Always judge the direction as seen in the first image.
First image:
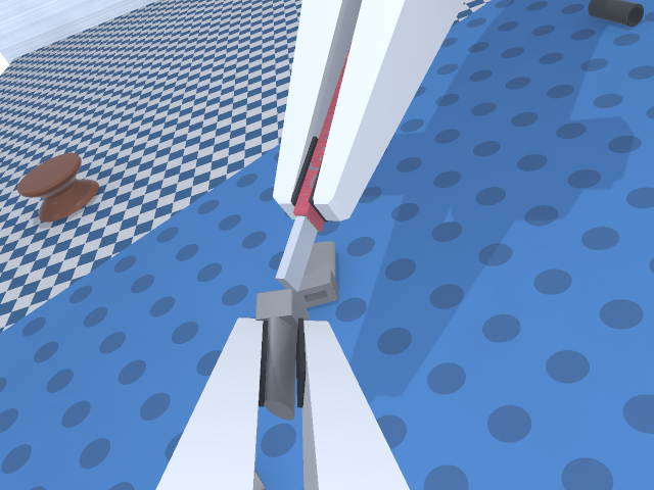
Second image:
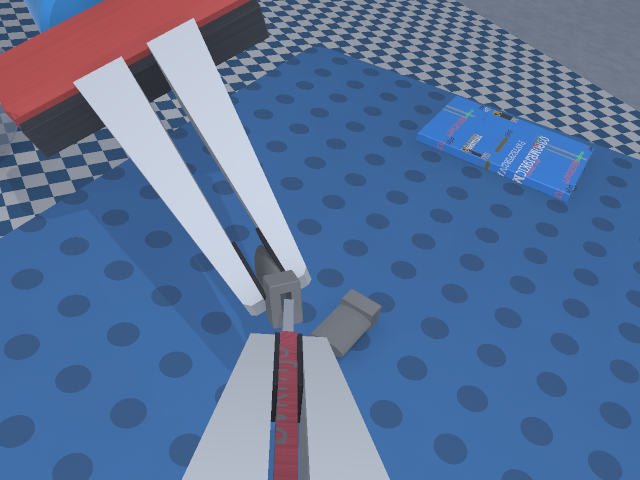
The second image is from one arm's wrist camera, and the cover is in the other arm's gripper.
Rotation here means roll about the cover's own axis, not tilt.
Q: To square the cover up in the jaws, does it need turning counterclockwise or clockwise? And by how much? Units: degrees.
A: 21° clockwise
